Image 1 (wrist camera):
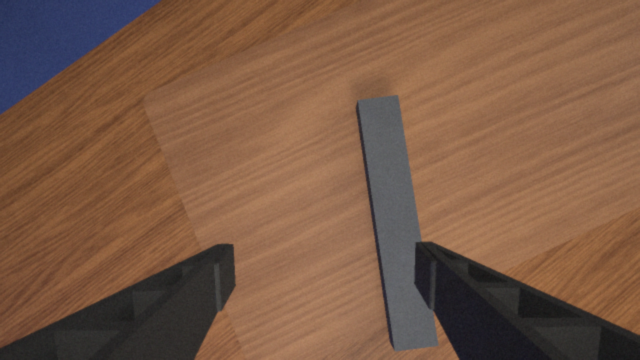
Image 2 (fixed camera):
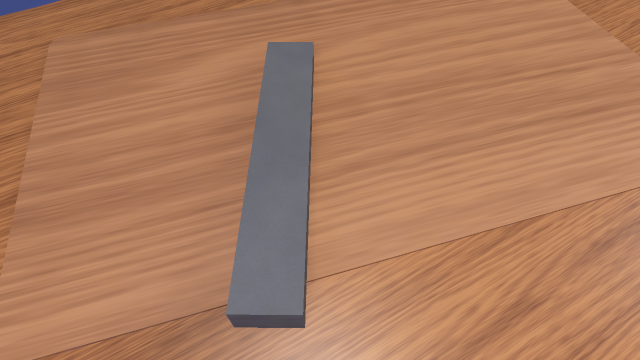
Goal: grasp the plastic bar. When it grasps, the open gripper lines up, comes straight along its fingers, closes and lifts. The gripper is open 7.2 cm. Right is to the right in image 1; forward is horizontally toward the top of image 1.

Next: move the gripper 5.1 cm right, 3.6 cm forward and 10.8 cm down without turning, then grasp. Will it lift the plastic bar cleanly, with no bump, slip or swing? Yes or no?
Yes

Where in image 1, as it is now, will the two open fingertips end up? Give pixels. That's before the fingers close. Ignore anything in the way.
(344, 193) and (442, 192)

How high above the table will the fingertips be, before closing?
1.2 cm
